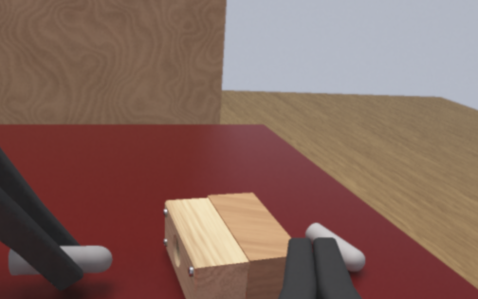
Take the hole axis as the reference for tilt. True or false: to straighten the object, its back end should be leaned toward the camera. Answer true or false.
true

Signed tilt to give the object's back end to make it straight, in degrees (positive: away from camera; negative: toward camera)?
-8°

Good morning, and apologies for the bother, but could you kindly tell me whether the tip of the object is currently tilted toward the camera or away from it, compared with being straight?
Toward

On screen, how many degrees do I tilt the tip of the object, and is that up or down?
5°, up

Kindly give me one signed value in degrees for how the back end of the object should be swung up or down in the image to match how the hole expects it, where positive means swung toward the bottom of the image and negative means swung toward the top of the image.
+5°
